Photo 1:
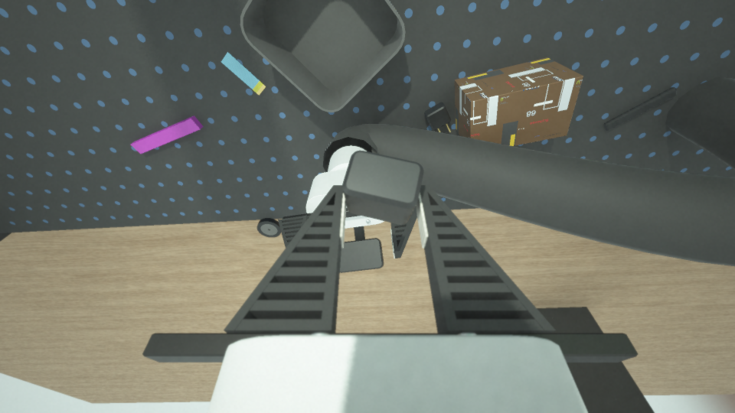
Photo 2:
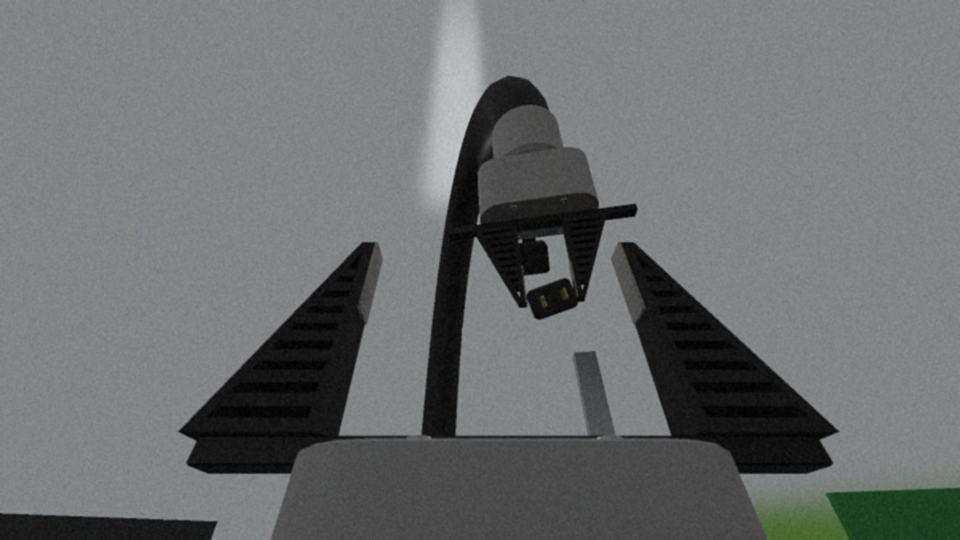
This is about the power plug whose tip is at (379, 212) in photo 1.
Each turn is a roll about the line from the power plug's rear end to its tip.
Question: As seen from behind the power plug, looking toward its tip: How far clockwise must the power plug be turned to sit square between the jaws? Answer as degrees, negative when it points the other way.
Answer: -14.1

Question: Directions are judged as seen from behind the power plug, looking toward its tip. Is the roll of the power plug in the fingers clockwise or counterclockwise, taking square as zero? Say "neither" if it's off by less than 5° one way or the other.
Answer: clockwise
